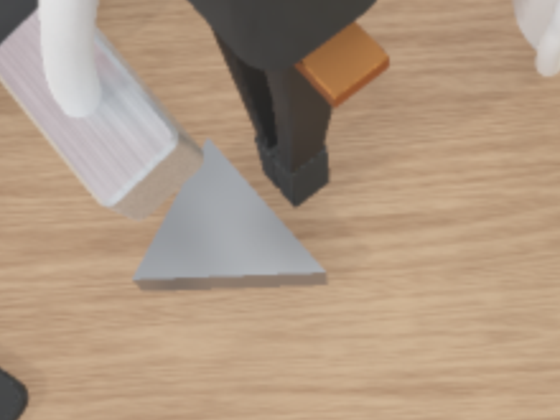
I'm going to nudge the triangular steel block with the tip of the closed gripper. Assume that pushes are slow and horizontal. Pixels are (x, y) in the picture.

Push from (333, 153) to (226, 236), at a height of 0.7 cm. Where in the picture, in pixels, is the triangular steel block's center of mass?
(225, 235)

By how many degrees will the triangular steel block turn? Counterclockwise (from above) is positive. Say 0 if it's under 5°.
0
